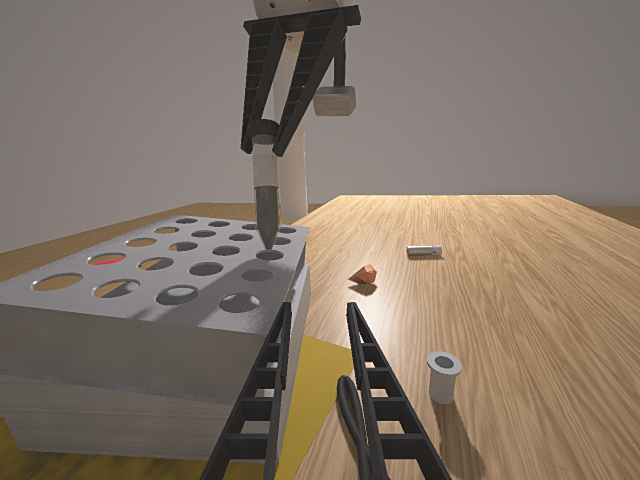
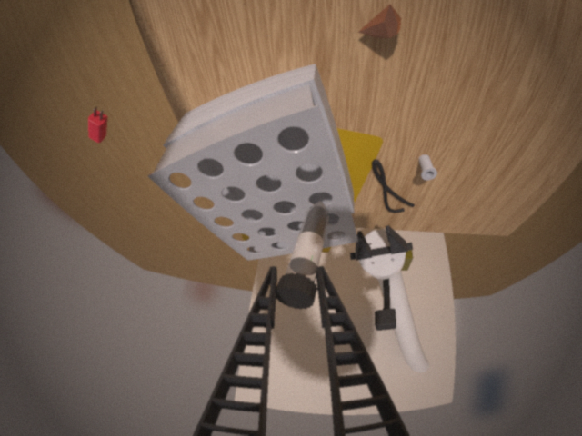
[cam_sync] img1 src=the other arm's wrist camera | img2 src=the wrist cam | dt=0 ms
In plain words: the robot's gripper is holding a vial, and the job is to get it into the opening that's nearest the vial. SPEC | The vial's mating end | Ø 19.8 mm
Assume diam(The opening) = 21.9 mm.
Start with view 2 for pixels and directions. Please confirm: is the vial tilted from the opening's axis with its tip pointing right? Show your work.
Tip at (320, 203)
50 mm back along its center line: (310, 241)
If it were straight, that would be at (325, 252)
The difference has a component of 13.1 px left
At about 1.28 px/mm, that's 13.1 / 1.28 = 10.2 mm
Its rear end leans asin(10.2 / 50) = 12° that way, so its tip points right
So: yes
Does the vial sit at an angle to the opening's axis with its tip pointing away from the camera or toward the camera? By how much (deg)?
away, 18°
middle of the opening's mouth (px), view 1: (269, 254)
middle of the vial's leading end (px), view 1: (268, 250)
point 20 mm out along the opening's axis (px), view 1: (270, 230)
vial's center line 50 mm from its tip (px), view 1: (266, 188)
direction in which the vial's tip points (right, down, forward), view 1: [0.04, 1.00, -0.03]
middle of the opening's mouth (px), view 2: (320, 200)
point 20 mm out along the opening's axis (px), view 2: (322, 217)
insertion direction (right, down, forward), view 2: [0.00, -0.83, 0.56]
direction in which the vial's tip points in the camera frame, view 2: [0.25, -0.62, 0.74]
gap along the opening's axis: 3.6 mm
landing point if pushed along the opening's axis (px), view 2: (320, 200)
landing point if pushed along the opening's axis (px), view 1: (268, 254)
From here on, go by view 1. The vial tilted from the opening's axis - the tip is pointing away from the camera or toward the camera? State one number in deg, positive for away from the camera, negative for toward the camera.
-21
